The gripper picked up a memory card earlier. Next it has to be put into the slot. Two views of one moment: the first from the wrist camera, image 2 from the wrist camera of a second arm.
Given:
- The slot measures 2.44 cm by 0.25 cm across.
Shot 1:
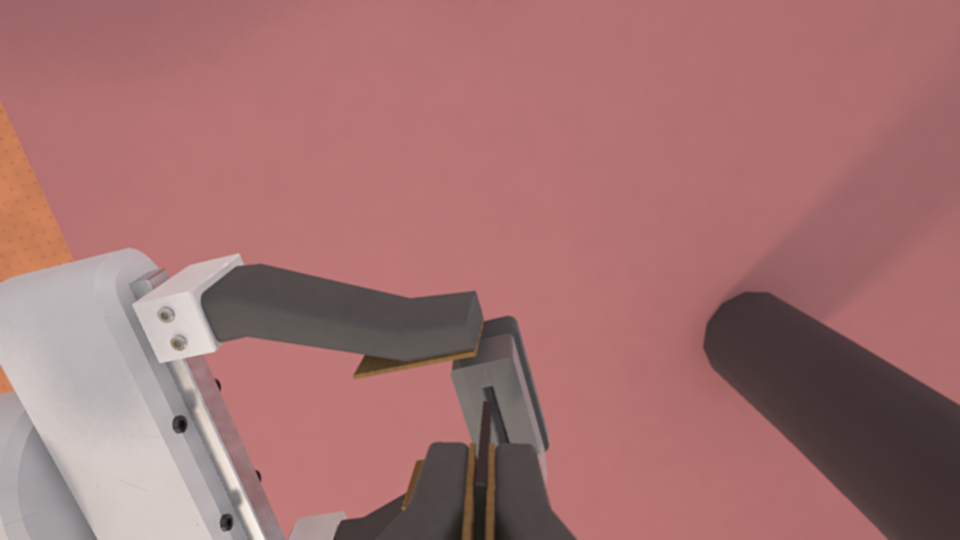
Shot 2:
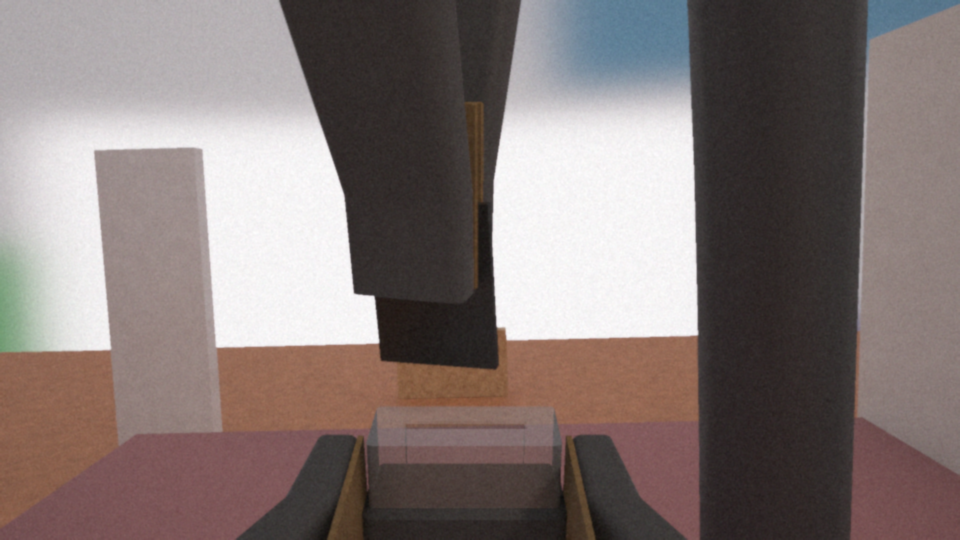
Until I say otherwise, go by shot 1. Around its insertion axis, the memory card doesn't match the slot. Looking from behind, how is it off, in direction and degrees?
Clockwise by 17°
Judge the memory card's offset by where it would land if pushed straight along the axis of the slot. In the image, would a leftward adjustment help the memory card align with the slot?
No
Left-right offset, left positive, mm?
3 mm
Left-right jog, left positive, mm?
-3 mm
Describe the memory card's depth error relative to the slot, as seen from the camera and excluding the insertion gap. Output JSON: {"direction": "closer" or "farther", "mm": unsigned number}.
{"direction": "closer", "mm": 4}
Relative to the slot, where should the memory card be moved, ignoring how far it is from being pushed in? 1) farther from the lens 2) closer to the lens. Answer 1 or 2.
1
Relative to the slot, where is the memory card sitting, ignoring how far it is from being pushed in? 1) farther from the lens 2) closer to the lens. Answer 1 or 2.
2
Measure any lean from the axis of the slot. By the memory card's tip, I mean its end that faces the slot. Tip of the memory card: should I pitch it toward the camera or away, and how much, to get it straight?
Toward, 3°
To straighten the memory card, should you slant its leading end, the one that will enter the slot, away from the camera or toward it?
toward
